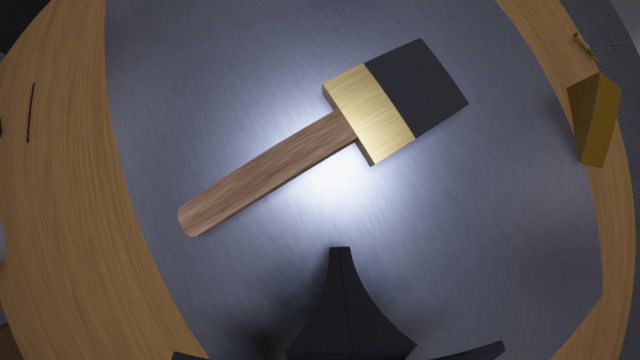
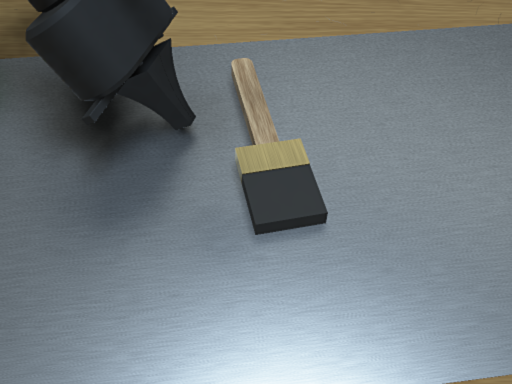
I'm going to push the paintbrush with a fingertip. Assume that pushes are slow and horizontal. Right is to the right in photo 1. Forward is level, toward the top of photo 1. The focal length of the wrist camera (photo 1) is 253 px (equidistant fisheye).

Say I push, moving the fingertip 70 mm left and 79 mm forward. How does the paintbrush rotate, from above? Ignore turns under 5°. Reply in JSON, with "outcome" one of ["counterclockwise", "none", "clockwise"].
{"outcome": "clockwise"}

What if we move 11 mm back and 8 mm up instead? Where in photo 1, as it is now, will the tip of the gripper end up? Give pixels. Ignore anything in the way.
(339, 281)

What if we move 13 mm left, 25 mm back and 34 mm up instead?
(311, 332)

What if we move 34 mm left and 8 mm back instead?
(273, 271)
